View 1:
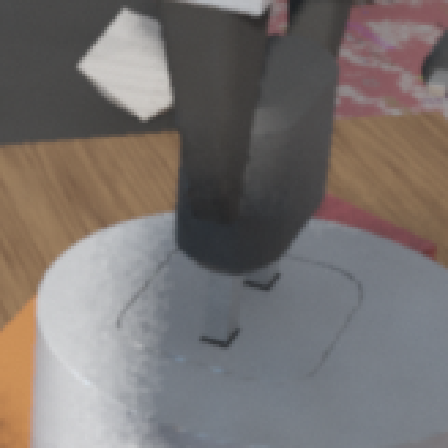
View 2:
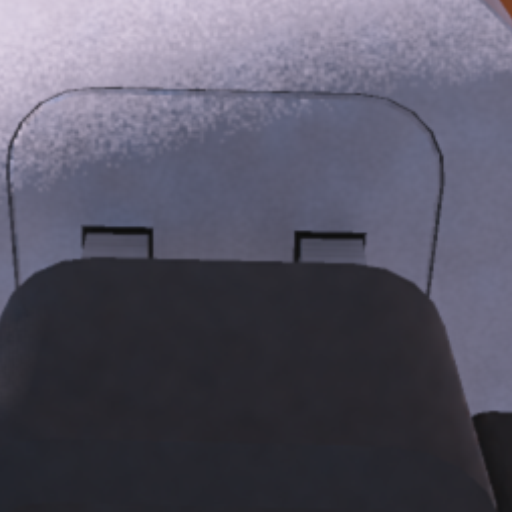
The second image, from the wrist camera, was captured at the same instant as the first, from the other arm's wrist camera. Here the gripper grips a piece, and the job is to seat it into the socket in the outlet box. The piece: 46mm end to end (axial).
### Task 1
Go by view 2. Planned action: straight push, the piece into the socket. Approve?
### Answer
Yes. It's lined up and straight, so slide it straight in.
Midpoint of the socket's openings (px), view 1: (241, 306)
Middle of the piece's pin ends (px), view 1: (242, 305)
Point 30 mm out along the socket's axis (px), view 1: (256, 154)
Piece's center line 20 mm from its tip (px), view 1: (251, 205)
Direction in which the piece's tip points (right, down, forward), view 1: [0.02, 0.92, 0.40]
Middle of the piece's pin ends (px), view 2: (224, 251)
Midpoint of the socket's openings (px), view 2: (223, 250)
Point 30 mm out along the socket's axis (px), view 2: (218, 432)
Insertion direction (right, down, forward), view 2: [0.01, -0.50, 0.87]
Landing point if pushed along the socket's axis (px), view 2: (224, 250)
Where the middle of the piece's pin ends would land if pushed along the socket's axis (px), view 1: (242, 305)

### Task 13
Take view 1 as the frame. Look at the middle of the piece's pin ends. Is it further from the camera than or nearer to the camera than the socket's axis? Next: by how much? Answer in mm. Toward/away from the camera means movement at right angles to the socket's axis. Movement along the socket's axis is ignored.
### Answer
0.1 mm further
